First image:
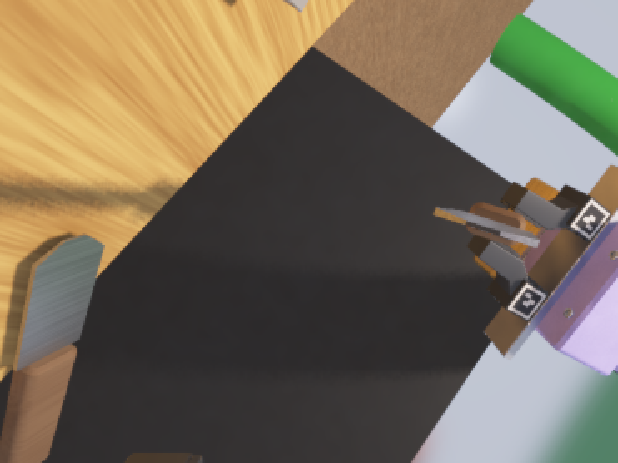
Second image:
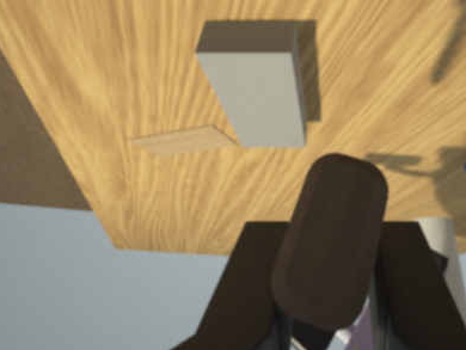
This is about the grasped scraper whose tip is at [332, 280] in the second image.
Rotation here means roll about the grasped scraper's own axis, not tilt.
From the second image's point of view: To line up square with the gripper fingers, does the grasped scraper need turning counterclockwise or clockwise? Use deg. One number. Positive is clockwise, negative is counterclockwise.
-18
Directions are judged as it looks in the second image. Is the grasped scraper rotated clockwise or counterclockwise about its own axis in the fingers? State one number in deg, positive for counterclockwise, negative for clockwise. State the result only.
-18
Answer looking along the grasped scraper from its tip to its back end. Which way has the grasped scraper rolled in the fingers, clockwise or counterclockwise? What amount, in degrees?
counterclockwise, 18°
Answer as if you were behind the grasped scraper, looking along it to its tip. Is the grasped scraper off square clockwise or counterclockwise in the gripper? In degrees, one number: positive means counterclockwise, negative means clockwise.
-18
